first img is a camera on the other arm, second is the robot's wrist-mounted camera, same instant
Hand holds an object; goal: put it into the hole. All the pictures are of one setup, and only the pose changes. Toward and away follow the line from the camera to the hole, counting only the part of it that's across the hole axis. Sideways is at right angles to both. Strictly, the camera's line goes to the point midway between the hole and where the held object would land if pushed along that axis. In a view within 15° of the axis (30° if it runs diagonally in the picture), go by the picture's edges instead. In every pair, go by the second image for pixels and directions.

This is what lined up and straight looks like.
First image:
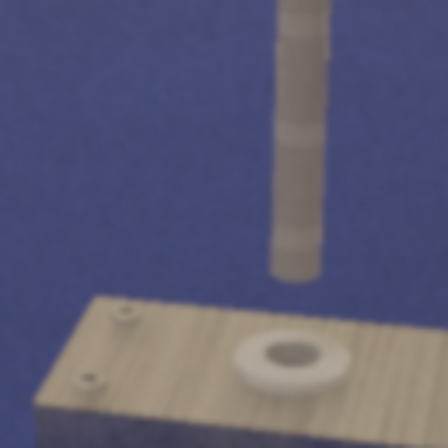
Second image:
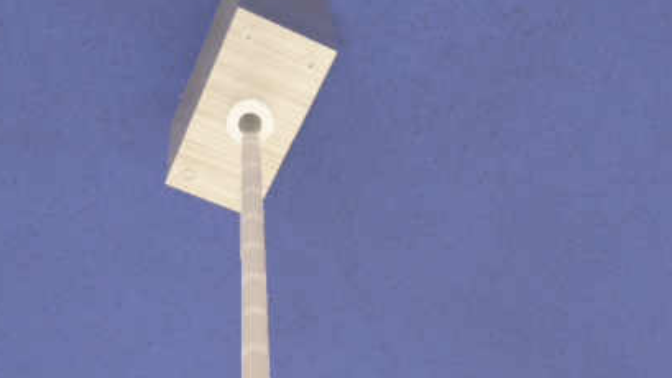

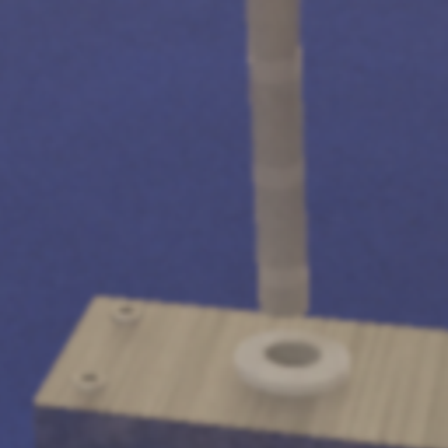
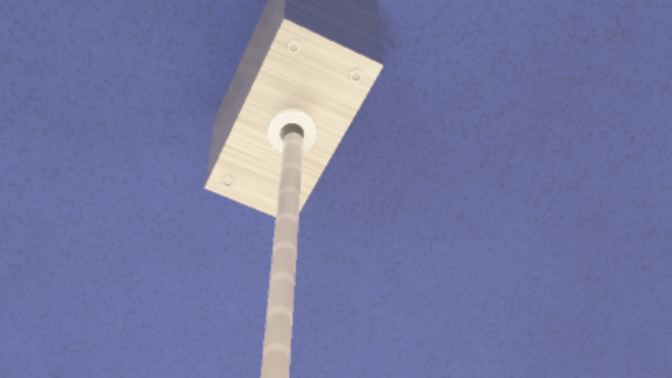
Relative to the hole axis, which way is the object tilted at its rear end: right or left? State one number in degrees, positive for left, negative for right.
1
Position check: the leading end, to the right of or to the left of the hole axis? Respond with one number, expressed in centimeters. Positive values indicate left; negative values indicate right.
-0.04
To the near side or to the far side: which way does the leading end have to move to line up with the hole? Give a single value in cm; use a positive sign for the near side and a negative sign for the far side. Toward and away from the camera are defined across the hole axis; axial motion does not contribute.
-0.11
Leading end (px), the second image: (293, 142)

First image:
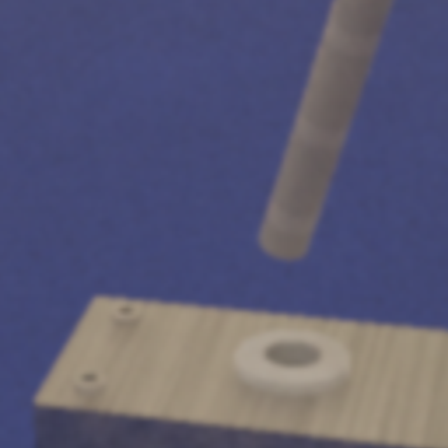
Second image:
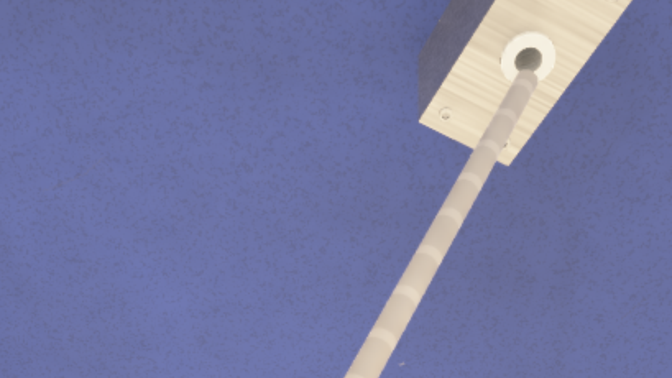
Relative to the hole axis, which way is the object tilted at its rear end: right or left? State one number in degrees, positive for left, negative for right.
22
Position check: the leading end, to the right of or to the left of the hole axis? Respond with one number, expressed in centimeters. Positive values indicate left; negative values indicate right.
0.12
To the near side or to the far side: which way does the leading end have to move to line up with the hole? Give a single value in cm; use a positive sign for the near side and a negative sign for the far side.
-0.28
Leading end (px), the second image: (526, 80)

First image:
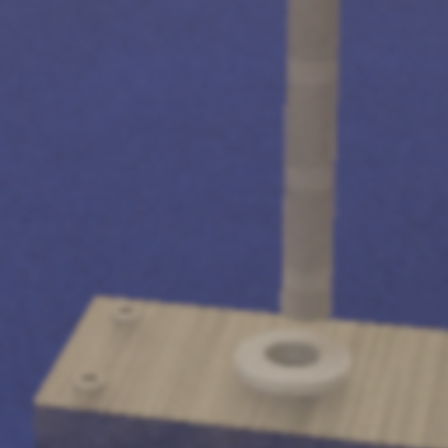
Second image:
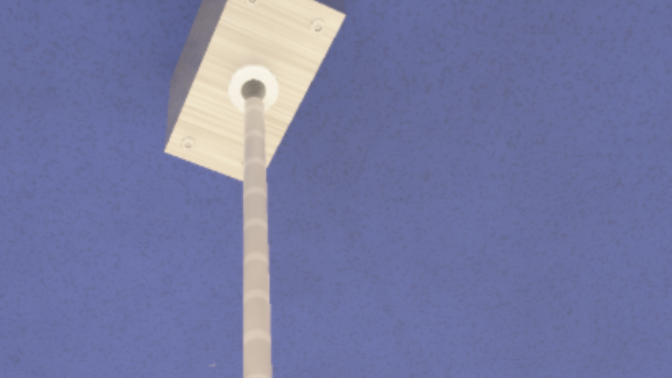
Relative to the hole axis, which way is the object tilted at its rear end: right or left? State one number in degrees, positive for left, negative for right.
0
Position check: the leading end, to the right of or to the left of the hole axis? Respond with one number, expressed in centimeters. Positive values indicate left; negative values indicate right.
0.00
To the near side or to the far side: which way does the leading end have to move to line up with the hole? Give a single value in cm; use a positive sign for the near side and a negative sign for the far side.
0.15
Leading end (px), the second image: (254, 106)

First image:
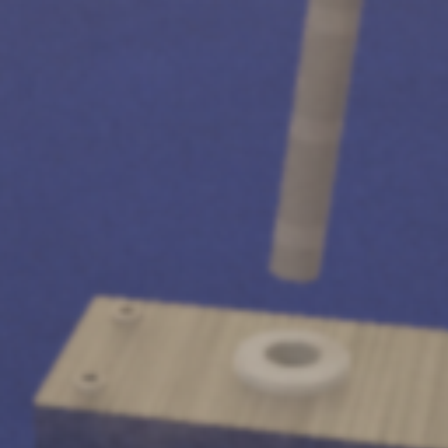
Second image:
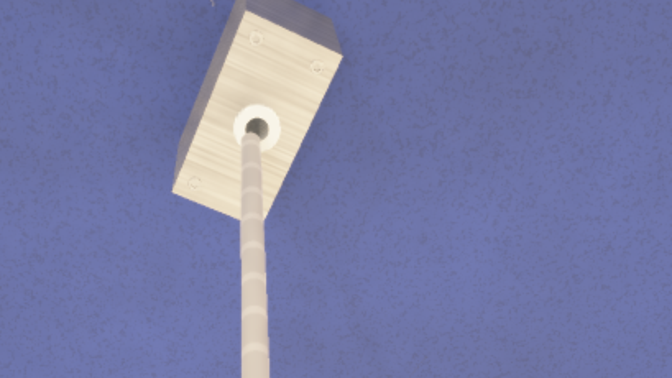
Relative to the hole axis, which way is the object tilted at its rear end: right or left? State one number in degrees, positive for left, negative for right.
0
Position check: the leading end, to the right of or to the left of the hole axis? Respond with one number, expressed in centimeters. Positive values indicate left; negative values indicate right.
0.20
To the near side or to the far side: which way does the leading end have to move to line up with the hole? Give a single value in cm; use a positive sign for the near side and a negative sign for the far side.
-0.08
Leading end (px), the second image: (250, 142)

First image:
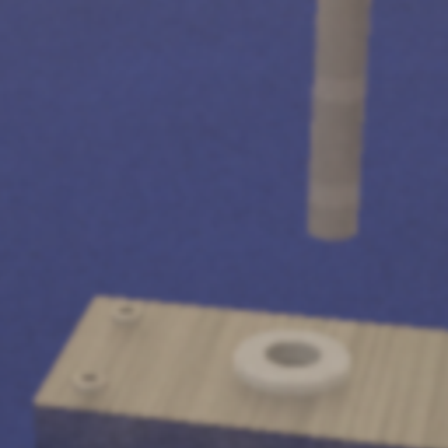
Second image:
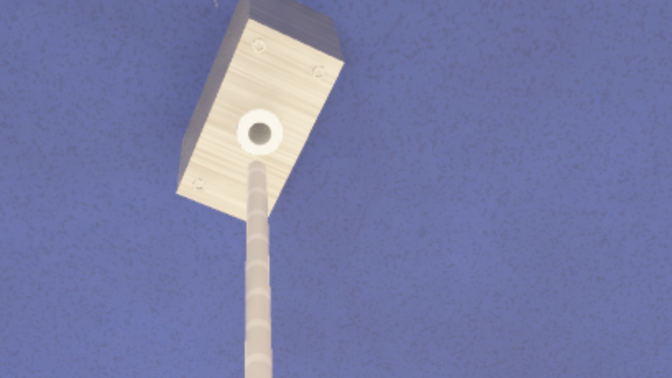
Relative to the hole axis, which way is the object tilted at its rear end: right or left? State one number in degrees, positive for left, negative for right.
1
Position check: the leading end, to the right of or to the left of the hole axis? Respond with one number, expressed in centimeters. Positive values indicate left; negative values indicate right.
0.13
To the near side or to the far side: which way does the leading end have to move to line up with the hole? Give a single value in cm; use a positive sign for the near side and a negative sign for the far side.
0.39
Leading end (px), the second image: (256, 169)
